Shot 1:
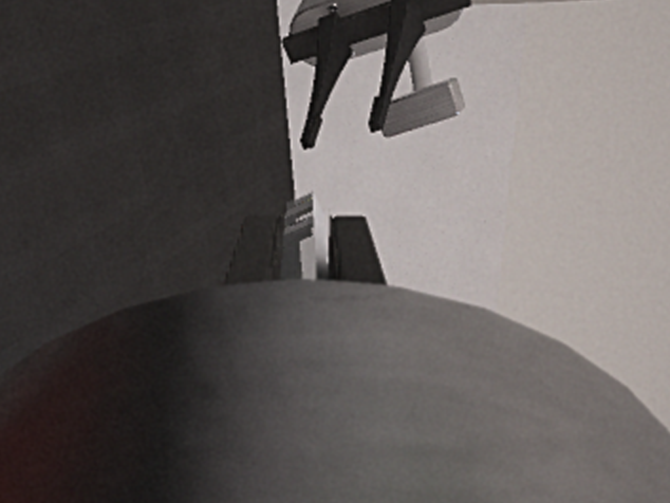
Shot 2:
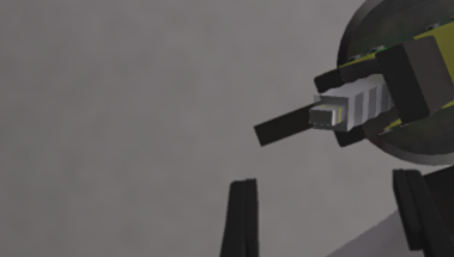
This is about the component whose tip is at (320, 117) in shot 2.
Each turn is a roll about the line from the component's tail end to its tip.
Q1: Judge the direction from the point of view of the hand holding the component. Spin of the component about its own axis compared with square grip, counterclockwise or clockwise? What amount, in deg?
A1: 25° counterclockwise
